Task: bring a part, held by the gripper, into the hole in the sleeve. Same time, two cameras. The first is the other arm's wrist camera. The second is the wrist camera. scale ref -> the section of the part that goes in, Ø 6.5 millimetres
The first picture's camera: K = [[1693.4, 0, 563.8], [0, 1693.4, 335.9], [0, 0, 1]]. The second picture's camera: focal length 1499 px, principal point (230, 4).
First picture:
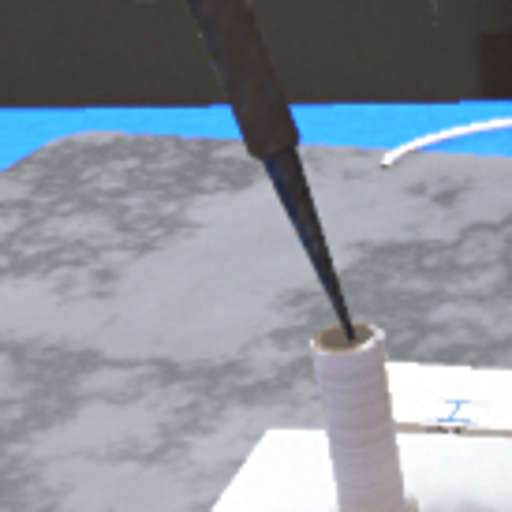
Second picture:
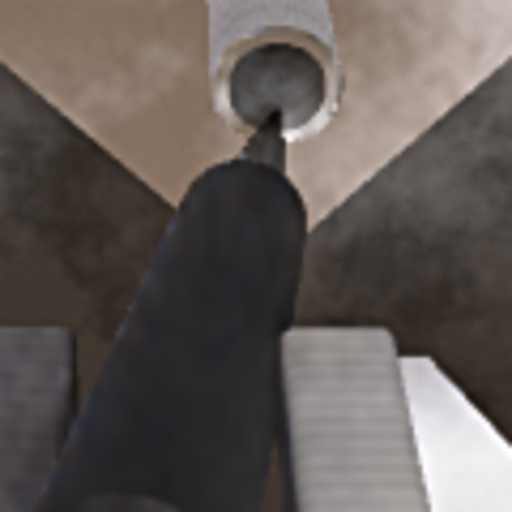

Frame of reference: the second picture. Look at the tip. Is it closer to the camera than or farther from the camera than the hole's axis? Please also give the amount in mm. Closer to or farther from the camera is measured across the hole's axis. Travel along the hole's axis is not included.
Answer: 3 mm farther
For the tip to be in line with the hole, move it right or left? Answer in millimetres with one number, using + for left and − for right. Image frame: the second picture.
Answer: 0
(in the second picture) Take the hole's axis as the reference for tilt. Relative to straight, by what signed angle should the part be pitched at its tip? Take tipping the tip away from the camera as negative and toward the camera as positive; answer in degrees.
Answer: +16.3°
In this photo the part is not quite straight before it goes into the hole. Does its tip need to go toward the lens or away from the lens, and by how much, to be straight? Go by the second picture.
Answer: Toward the lens, 16.3°
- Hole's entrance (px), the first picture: (346, 336)
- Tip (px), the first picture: (353, 340)
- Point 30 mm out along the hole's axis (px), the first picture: (321, 175)
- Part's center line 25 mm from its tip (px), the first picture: (299, 205)
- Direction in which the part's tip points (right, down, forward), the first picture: [0.32, 0.90, 0.29]
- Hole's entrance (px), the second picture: (277, 88)
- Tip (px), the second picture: (276, 115)
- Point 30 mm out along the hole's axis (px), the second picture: (298, 269)
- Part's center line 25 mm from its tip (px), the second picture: (255, 184)
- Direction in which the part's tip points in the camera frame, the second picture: [0.10, -0.14, 0.99]
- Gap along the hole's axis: 0 mm
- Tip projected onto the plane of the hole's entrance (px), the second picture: (276, 114)
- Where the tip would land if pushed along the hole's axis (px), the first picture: (353, 342)
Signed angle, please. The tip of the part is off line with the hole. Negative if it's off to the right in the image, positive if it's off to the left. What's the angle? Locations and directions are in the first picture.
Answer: -12.5°
